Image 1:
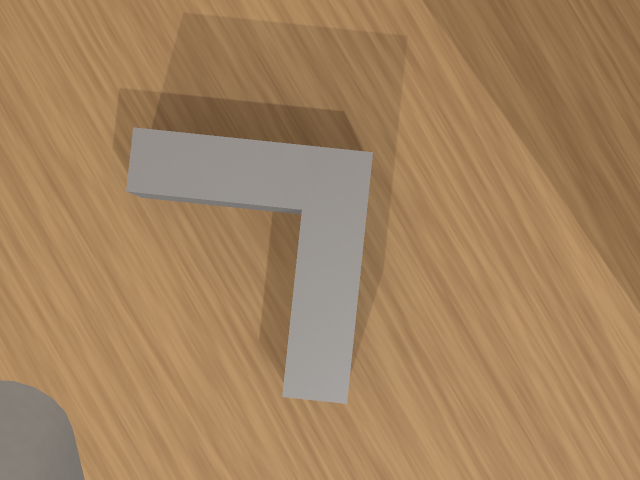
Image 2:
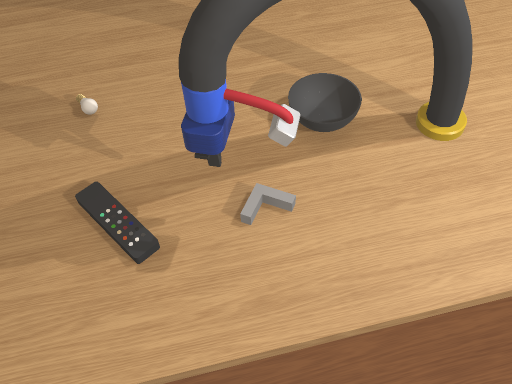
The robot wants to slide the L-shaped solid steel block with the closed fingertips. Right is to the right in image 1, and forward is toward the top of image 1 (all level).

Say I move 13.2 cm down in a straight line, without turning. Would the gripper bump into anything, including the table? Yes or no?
Yes
